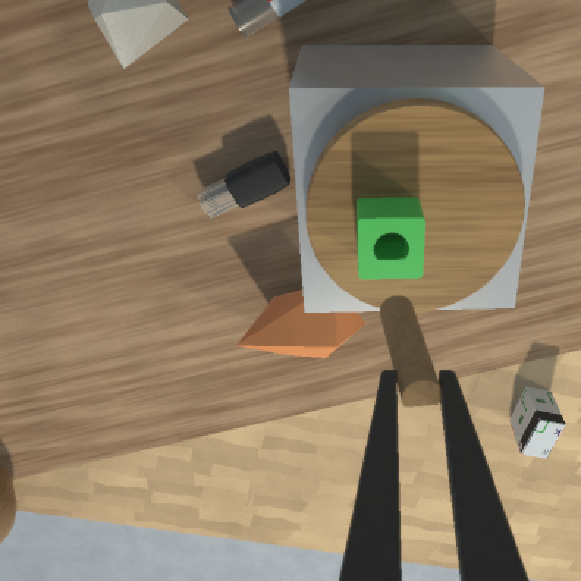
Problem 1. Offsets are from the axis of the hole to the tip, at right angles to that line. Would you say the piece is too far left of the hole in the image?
Yes
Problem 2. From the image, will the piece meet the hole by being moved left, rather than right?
No
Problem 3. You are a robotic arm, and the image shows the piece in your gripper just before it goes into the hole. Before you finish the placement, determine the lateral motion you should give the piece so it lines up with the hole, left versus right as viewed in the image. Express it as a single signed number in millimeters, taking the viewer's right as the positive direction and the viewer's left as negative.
+1 mm
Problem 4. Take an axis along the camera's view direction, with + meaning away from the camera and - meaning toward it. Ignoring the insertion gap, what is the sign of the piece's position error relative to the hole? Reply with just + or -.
+
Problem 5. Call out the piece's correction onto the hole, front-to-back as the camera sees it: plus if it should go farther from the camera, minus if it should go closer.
-7 mm
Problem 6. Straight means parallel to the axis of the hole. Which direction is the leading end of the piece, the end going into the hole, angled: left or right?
left
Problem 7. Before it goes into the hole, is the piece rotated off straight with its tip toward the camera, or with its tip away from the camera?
It's rotated with its tip toward the camera.
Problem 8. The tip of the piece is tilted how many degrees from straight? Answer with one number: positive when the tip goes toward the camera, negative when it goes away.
+2°
